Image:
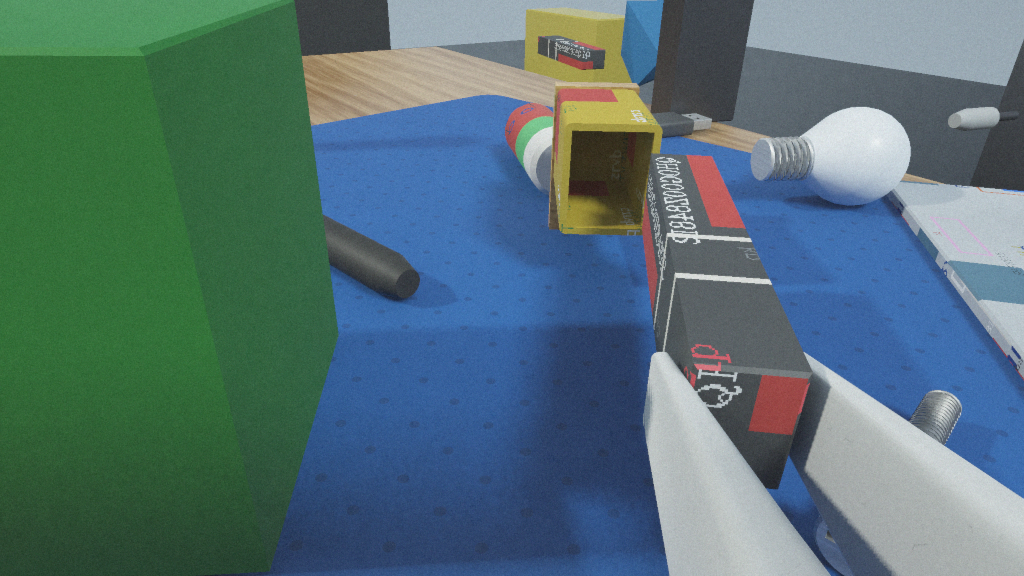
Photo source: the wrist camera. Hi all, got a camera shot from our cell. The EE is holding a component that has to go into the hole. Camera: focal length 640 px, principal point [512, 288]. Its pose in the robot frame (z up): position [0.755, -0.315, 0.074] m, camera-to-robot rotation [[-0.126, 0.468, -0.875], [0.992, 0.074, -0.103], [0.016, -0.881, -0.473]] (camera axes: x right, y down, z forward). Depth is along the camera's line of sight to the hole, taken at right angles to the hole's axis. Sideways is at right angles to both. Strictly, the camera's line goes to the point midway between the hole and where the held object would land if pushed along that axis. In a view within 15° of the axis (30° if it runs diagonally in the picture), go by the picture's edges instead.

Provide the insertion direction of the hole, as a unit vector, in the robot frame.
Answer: [-0.99, -0.10, 0.00]

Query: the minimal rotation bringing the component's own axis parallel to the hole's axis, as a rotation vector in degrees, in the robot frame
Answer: [0, -1, 6]

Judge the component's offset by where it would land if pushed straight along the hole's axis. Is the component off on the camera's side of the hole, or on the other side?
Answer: the other side

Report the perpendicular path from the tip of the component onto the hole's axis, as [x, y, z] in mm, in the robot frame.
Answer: [1.5, -14.0, 0.6]

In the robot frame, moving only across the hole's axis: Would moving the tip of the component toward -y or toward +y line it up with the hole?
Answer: -y

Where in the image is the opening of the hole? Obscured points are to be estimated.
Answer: [608, 181]

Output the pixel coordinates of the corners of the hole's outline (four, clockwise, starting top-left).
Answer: [572, 130], [654, 132], [643, 229], [566, 227]

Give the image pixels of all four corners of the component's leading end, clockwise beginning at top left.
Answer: [653, 154], [708, 157], [696, 228], [644, 225]

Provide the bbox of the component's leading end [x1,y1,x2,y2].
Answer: [644, 154, 708, 228]

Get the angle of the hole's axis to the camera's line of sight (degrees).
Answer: 20°

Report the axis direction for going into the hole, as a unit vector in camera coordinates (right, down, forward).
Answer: [0.02, -0.47, 0.88]

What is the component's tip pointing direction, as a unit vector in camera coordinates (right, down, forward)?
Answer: [0.13, -0.48, 0.87]

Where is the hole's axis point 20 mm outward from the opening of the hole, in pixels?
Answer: [620, 214]

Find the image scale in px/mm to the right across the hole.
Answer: 4.6

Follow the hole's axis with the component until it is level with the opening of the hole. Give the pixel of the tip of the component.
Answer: [671, 185]

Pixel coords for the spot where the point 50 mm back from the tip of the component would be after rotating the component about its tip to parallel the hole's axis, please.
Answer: [743, 307]
